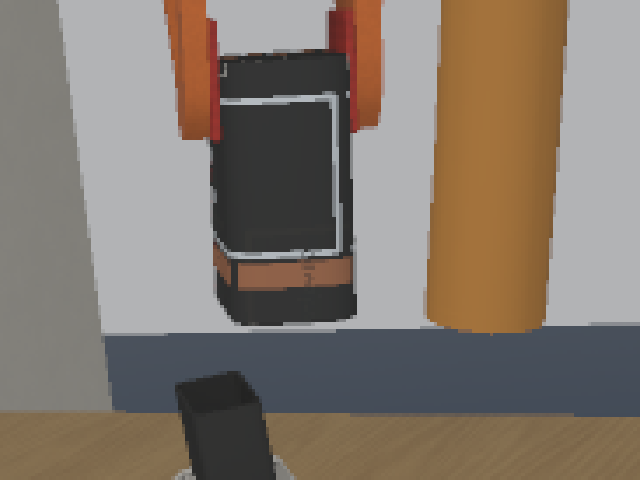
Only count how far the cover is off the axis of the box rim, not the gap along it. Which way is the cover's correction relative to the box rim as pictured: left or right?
Left

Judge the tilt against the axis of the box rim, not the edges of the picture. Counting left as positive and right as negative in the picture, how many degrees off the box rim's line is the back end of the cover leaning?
-9°

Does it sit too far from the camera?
No.

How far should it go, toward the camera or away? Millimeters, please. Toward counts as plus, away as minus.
-4.6 mm

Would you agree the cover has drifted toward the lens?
Yes
